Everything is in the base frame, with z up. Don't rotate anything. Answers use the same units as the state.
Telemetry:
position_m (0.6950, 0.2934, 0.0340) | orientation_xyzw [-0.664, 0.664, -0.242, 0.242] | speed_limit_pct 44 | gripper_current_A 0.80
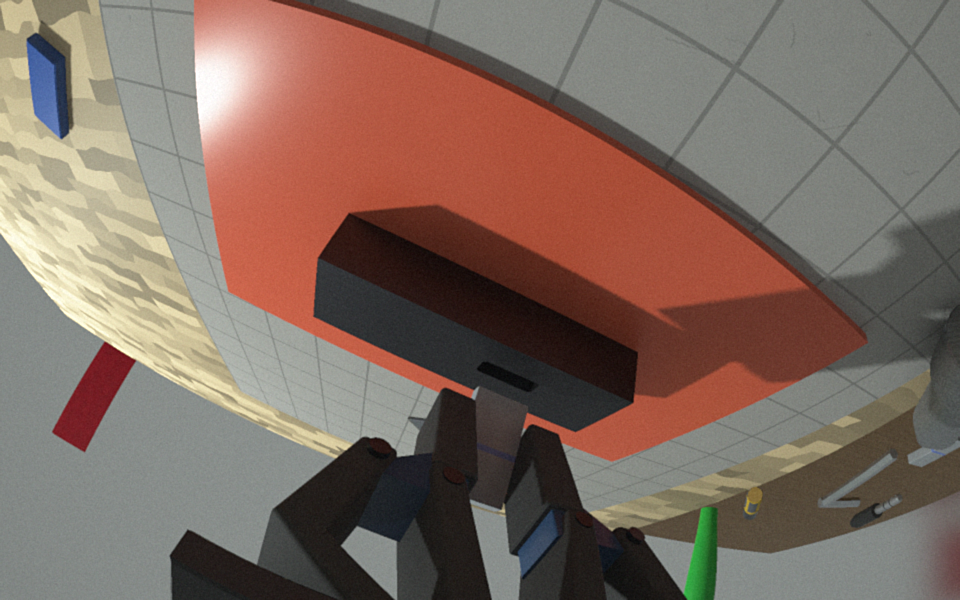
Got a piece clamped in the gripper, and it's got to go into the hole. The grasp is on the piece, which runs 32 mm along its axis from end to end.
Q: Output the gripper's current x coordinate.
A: 0.6950 m
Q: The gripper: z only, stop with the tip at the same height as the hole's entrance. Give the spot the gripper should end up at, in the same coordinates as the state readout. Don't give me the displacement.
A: (0.6950, 0.2934, 0.0267)
